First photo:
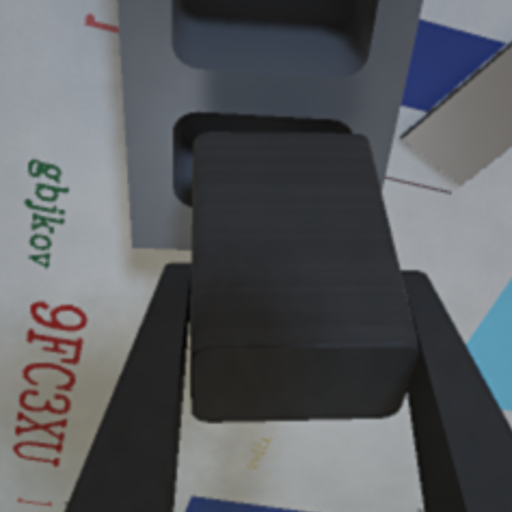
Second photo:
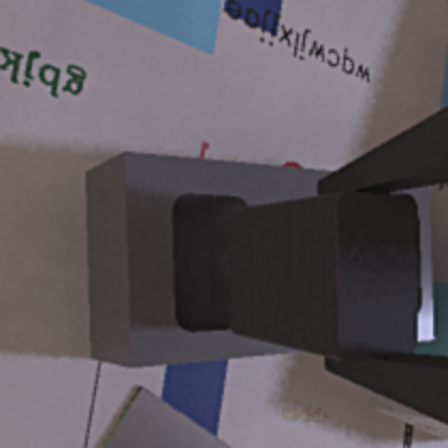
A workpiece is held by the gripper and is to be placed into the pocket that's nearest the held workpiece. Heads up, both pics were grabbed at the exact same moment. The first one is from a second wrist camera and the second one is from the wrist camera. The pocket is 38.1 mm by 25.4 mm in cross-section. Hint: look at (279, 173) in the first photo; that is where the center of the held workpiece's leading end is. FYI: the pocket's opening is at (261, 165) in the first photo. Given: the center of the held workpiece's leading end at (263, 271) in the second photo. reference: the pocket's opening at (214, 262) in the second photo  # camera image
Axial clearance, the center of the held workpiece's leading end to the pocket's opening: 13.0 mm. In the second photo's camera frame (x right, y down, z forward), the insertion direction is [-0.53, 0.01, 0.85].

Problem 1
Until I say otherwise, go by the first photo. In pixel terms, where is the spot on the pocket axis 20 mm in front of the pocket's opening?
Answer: (262, 225)

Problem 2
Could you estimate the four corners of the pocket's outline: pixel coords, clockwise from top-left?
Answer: (172, 110), (357, 120), (341, 215), (173, 207)

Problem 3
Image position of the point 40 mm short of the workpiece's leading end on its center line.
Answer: (297, 340)

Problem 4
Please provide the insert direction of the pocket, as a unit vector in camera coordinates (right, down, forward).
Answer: [-0.02, -0.64, 0.76]

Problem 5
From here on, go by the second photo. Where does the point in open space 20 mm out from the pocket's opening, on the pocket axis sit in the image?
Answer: (253, 258)

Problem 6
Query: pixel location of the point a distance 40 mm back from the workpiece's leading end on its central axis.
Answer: (353, 275)

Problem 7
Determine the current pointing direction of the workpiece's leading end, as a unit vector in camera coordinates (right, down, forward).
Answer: [-0.45, -0.05, 0.89]

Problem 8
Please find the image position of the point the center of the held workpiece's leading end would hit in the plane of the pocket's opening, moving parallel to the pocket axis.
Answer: (237, 273)

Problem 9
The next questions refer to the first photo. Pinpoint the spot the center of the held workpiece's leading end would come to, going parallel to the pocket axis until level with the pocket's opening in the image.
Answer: (278, 136)

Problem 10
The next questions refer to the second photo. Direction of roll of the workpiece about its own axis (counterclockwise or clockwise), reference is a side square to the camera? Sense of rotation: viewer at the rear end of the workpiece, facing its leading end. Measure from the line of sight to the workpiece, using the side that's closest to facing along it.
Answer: Counterclockwise

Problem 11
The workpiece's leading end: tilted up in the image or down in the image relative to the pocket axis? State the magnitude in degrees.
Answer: Up, 3°

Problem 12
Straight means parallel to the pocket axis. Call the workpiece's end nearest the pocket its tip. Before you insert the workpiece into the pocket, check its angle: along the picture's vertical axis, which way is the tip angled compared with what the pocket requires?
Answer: Up

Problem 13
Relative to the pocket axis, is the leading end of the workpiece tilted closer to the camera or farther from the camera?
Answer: Farther

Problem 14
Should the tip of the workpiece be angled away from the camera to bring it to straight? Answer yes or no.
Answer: no

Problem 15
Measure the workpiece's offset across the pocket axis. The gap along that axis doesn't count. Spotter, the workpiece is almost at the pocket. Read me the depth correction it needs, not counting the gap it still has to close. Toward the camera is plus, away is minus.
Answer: +7 mm

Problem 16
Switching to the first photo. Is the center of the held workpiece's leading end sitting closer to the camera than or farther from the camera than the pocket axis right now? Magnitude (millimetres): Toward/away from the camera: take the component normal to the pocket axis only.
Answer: Closer, 7 mm

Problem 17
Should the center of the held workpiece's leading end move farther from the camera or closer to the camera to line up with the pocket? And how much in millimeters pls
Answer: Farther, 7 mm
